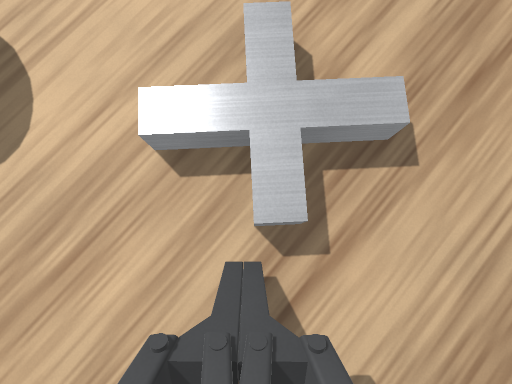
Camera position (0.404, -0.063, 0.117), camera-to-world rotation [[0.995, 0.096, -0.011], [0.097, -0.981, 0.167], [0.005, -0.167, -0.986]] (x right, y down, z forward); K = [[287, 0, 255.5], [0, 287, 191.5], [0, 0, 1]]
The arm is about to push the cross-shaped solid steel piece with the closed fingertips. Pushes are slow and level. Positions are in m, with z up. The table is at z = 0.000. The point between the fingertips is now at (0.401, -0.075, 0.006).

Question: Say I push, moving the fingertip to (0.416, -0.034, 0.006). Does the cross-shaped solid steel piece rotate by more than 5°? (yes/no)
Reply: yes

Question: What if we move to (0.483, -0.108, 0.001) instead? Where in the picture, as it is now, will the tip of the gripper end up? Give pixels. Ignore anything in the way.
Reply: (453, 383)

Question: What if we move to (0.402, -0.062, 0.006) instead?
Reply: (251, 236)

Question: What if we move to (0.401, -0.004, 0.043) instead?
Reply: (264, 33)

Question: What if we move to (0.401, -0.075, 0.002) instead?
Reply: (243, 272)
